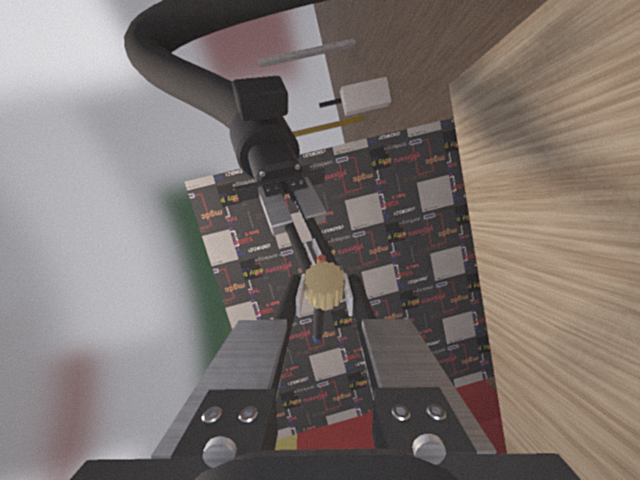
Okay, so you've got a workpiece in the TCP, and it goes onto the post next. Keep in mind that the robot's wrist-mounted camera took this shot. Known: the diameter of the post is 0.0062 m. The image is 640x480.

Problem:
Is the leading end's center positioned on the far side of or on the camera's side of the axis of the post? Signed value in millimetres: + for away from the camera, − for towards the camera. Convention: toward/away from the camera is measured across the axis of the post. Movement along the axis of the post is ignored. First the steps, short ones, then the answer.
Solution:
Leading end at (324, 292), post at (321, 257)
Gap along the axis ≈ 1.0 mm
Pushed straight on, it lands at (324, 293)
Its miss has a component of 35.7 px towards the camera
Scale that way ≈ 1.23 px/mm
Offset = 35.7 / 1.23 = 29.0 mm
Answer: -29.0
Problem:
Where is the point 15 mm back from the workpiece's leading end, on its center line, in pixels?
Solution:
(324, 278)
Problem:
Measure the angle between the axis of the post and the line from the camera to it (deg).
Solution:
38°
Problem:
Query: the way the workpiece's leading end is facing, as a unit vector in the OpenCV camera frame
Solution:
[-0.01, 0.71, 0.70]
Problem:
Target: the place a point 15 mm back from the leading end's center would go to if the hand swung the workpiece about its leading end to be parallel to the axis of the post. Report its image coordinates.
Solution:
(325, 279)
